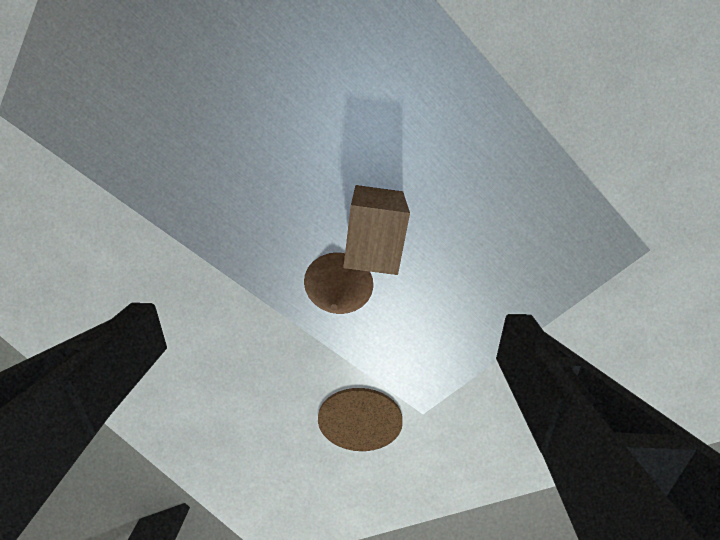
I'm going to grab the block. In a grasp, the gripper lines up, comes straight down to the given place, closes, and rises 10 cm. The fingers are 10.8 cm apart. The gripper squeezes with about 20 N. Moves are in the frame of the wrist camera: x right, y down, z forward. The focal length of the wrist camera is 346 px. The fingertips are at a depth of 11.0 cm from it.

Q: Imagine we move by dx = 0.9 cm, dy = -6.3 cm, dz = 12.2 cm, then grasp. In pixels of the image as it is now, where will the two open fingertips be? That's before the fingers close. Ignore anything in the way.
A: [279, 203] and [439, 206]

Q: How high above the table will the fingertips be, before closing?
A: 2.7 cm

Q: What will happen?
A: It's held firmly, and lifts cleanly.
